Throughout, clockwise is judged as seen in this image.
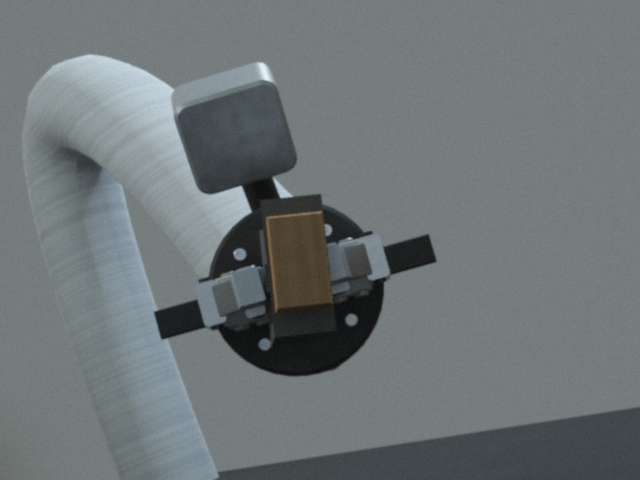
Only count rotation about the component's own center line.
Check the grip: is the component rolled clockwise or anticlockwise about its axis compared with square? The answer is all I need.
clockwise
